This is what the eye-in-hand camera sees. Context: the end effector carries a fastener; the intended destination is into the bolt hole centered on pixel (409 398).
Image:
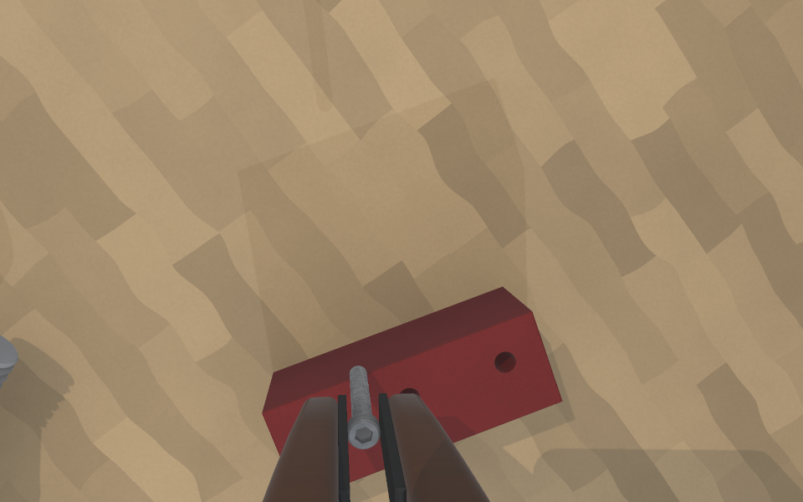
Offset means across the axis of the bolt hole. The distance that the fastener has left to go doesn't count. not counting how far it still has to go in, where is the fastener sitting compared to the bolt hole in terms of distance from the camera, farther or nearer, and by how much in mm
nearer, 9.5 mm
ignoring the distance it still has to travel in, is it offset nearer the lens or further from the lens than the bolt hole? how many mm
nearer the lens, 9.5 mm
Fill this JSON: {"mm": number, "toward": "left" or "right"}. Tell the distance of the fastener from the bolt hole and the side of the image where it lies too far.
{"mm": 10.3, "toward": "left"}
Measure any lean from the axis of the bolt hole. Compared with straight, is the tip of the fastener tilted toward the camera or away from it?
The tip is tilted 6° toward the camera.
